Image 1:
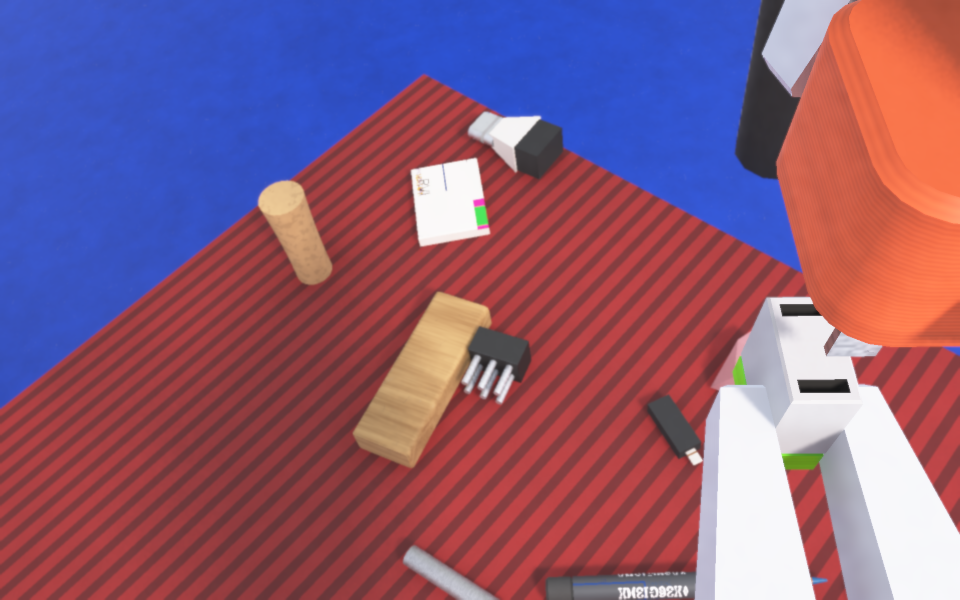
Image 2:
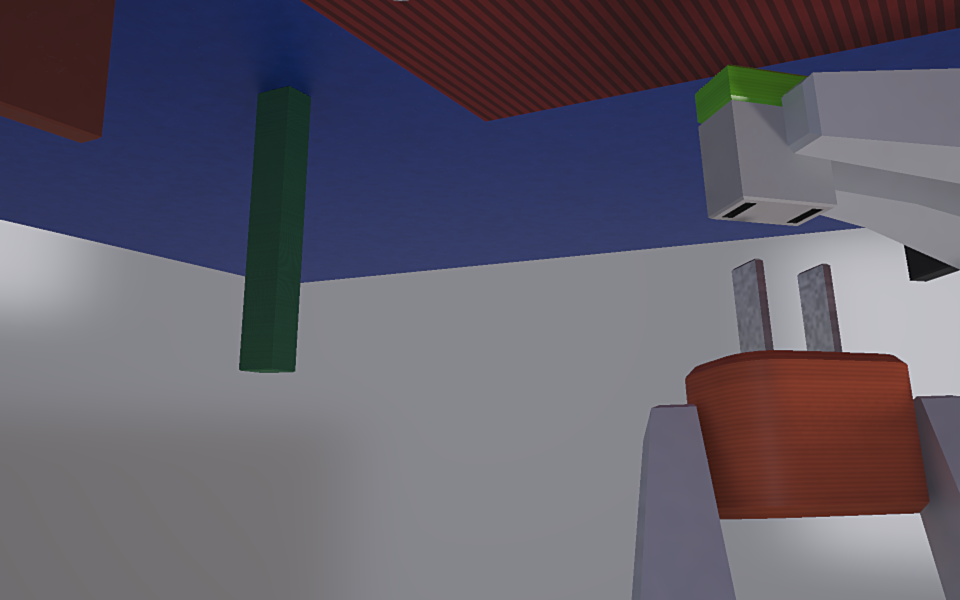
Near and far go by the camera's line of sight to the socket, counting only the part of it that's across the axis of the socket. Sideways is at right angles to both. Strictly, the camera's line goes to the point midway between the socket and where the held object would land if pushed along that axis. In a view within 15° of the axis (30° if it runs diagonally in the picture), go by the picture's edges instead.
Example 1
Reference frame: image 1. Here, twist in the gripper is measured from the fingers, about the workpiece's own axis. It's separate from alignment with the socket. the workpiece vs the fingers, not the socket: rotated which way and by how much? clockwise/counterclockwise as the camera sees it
clockwise, 19.5°
